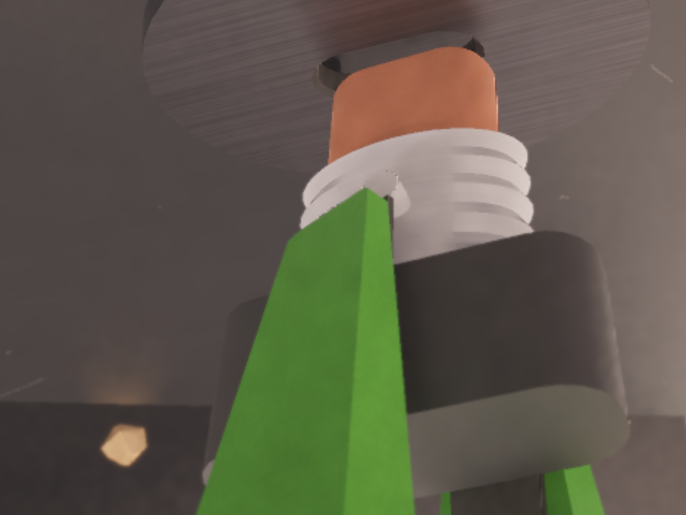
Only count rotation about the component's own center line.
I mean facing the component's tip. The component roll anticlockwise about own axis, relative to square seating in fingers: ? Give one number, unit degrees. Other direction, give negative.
22.8

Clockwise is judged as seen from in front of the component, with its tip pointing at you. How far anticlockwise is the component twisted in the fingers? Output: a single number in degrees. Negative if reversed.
22.8

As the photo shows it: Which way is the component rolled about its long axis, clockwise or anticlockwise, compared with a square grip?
Clockwise

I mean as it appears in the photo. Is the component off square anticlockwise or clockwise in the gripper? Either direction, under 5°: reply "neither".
Clockwise
